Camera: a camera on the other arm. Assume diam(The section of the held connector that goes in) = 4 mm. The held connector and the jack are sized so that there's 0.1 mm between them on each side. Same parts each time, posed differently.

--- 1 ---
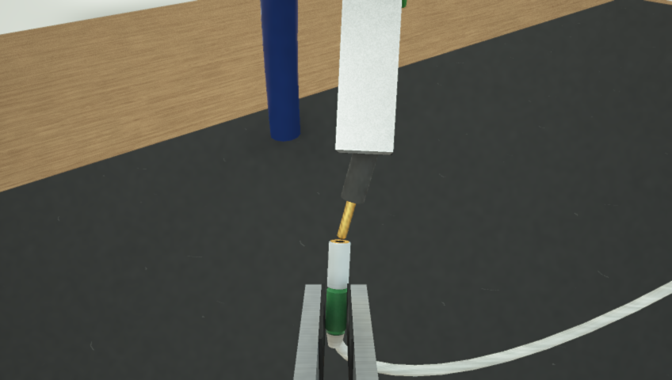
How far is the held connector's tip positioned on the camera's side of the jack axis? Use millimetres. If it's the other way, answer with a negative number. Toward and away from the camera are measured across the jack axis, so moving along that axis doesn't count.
-4.0
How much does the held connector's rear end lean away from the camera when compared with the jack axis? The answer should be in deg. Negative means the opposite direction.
-12
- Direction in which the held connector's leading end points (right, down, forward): [-0.25, 0.92, 0.29]

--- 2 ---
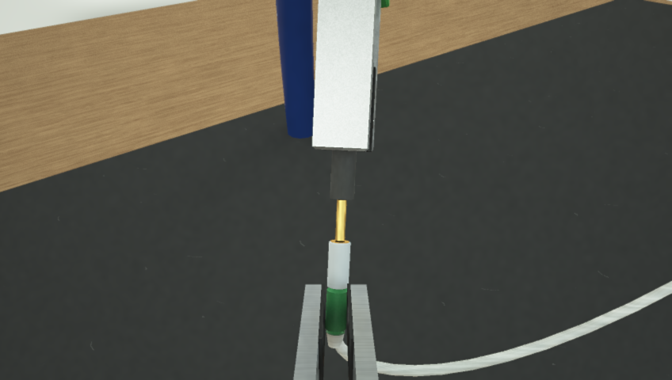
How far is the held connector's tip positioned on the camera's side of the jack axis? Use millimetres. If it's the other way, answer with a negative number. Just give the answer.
0.0
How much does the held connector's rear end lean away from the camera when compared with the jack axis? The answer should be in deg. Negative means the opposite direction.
0
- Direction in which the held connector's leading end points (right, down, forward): [-0.05, 1.00, 0.08]

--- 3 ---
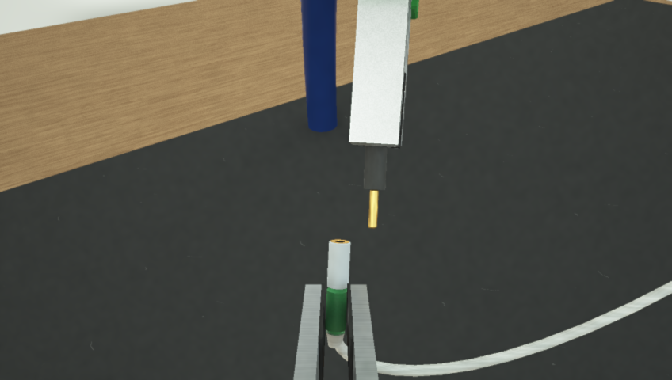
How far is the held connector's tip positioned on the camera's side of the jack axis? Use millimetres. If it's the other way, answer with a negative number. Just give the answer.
-20.6
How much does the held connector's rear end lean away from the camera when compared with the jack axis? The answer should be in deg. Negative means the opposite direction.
+3
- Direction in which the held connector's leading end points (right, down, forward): [-0.04, 1.00, 0.03]

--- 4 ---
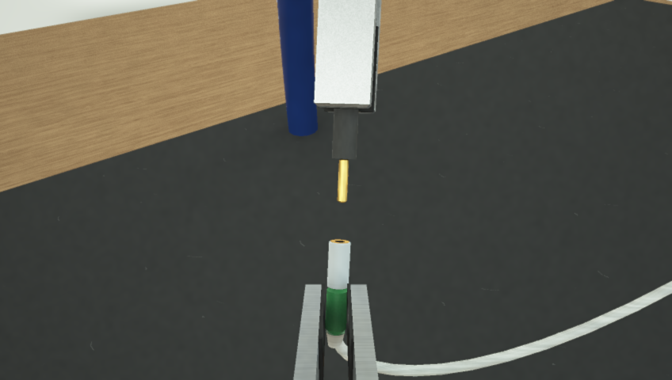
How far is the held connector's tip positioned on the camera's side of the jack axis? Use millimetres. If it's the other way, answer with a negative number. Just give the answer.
0.0
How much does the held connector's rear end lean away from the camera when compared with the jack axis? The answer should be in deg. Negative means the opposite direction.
0
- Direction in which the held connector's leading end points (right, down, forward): [-0.05, 0.99, 0.09]

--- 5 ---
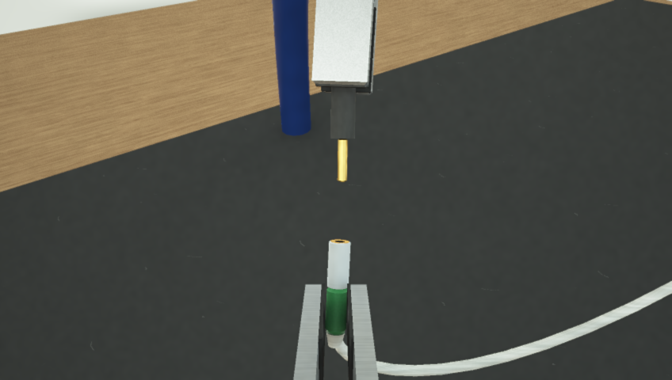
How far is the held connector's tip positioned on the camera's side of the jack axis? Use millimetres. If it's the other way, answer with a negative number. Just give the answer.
-2.9
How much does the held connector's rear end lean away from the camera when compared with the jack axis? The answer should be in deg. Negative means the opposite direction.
-2
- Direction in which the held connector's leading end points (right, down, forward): [-0.01, 0.99, 0.12]

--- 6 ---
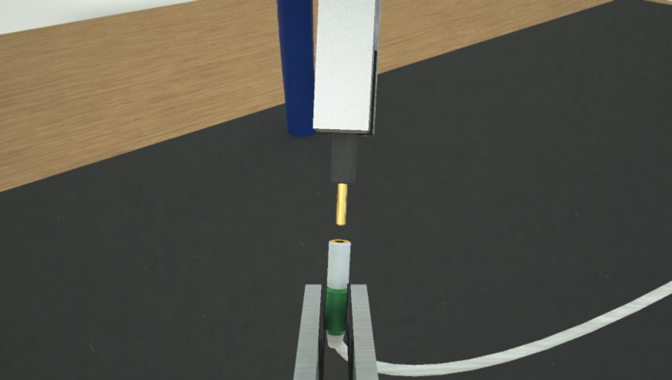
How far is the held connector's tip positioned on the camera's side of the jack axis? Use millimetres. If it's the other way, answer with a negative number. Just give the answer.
0.0
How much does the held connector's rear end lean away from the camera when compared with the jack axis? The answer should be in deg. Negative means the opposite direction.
0
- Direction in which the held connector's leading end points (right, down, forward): [-0.05, 1.00, 0.08]

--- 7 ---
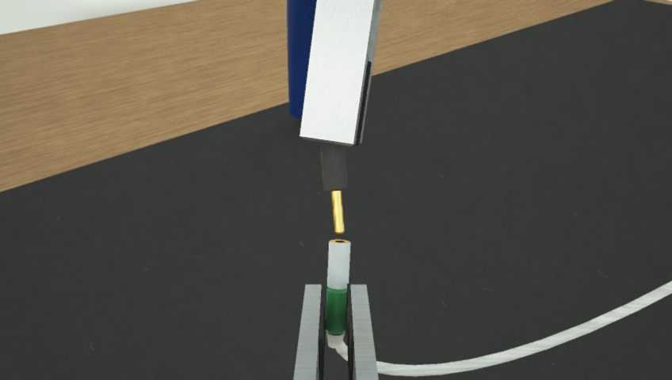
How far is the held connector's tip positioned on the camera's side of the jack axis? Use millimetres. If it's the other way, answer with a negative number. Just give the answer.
+1.8
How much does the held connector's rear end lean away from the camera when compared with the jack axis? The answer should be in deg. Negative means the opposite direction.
+6
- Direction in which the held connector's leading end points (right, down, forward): [0.09, 1.00, -0.02]

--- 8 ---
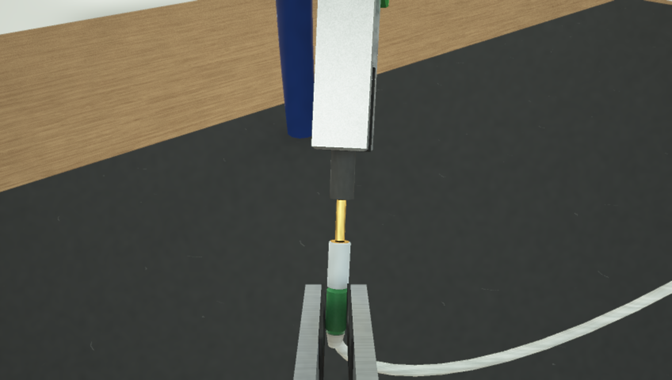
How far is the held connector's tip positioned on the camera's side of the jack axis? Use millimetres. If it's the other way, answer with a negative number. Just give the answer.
0.0
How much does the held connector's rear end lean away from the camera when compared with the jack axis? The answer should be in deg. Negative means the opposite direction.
0
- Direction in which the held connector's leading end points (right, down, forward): [-0.04, 1.00, 0.08]
